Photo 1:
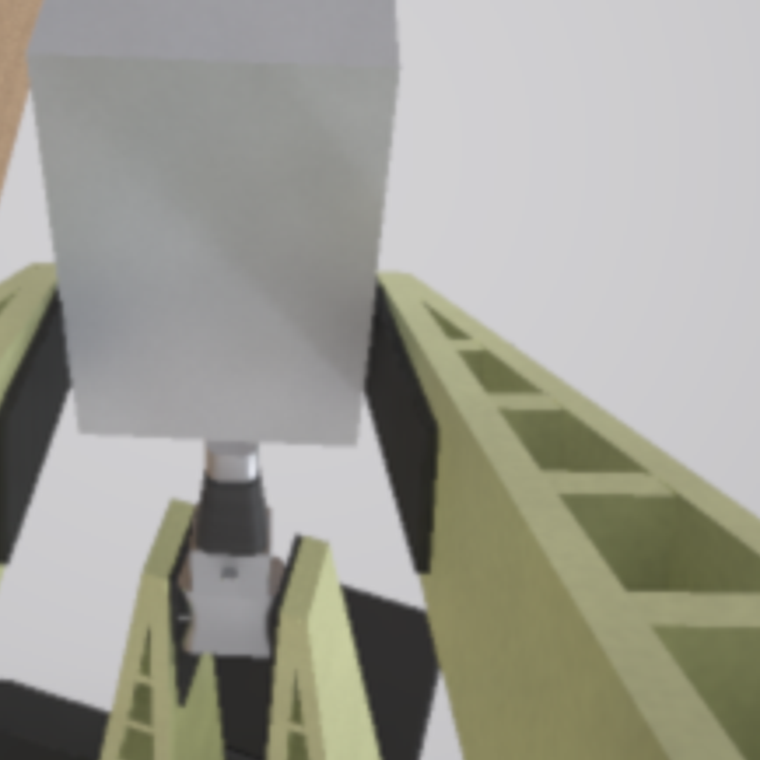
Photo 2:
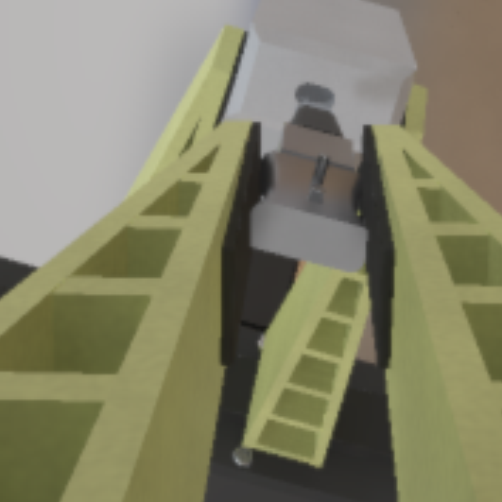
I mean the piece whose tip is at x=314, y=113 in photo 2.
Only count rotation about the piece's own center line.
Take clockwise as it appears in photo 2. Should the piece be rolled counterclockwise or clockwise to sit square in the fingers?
counterclockwise
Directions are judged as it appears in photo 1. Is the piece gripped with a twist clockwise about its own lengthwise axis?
no
